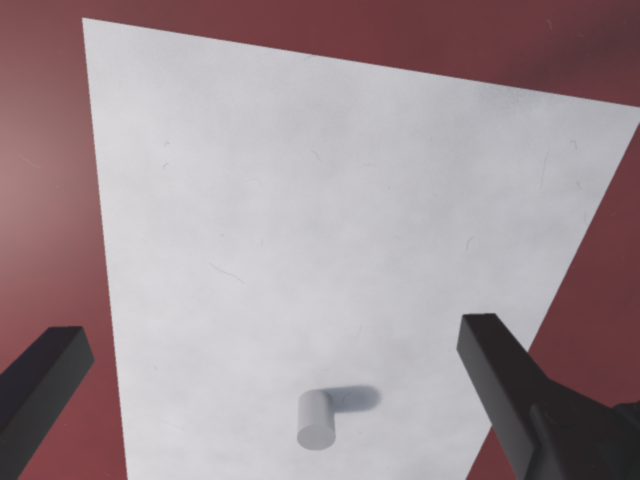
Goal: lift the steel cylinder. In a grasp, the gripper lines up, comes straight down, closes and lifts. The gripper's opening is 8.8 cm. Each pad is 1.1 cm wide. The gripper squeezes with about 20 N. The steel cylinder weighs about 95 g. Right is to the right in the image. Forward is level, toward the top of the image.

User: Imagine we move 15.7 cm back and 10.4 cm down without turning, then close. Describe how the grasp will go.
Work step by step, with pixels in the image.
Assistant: Open fingertips: (230, 424) and (368, 419)
Their height above the table: 1.6 cm
Way in: clear.
The fingers overlap it by 1.2 cm from their tips.
Width at the pads: 2.3 cm
Once gripped, the pads press on it head-on.
Weight: about 95 g
Center of mass: (316, 419), 0.1 cm horizontally from the middle of where it's gripped
The pads can hold that.
Answer: It's held firmly, and lifts cleanly.

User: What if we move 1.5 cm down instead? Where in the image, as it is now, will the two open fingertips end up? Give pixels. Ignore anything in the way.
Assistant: (116, 306) and (440, 296)

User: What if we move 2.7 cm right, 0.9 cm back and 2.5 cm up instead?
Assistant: (180, 466) and (627, 450)

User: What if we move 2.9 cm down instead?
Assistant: (137, 278) and (428, 269)

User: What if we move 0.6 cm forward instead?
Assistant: (82, 324) and (462, 312)

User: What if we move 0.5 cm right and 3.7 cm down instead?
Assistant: (161, 265) and (437, 256)

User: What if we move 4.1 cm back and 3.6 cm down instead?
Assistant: (166, 364) and (409, 356)

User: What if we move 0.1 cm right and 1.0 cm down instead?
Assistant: (114, 317) and (451, 306)
